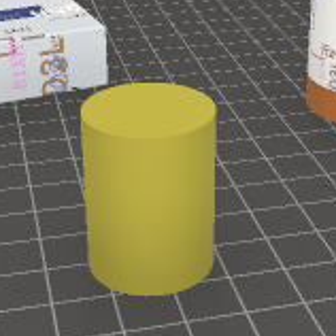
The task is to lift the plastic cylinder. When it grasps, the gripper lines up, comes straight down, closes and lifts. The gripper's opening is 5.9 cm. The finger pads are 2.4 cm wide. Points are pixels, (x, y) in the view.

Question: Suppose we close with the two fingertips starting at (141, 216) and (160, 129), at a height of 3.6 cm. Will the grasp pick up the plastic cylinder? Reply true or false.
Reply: true
